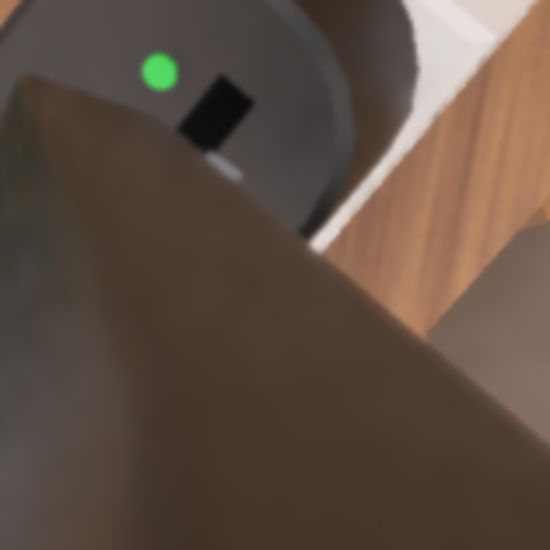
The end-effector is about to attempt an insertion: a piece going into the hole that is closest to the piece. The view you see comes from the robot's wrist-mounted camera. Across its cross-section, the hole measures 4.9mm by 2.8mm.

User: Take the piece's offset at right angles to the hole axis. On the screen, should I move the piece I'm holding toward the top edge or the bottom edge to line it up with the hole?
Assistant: top

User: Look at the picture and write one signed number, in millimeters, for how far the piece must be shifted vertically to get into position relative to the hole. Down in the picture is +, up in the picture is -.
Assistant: -2.3 mm

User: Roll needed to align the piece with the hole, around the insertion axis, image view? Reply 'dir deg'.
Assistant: cw 9

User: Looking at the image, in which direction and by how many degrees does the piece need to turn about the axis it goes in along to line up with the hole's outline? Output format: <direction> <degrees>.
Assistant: clockwise 9

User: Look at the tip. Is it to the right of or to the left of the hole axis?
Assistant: Right

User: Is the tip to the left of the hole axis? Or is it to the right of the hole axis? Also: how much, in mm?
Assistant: Right, 2.0 mm

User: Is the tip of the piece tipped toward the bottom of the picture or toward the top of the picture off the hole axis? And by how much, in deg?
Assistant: Can't tell exactly from this view: somewhere between 21° up and 8° down. A closer look or another angle would help.

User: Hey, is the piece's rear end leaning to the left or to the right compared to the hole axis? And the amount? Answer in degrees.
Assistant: Can't tell exactly from this view: somewhere between 26° left and 2° right. A closer look or another angle would help.

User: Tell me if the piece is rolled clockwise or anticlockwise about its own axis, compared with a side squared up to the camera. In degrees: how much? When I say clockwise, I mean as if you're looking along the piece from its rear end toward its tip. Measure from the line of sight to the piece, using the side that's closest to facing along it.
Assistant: Anticlockwise, 26°

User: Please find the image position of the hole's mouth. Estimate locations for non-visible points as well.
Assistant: (215, 116)

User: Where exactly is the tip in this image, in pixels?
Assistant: (211, 191)

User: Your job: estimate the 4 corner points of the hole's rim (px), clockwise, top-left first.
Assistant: (220, 72), (256, 103), (209, 160), (174, 130)

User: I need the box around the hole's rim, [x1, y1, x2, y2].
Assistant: [174, 72, 256, 160]

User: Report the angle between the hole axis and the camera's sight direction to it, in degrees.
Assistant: 24°

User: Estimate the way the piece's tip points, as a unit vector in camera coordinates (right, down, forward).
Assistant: [0.52, -0.09, 0.85]

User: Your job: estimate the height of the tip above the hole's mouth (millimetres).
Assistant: 6.8 mm

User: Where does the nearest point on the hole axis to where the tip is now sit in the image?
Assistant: (178, 148)

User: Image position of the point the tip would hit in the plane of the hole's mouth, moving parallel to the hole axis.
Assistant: (246, 158)
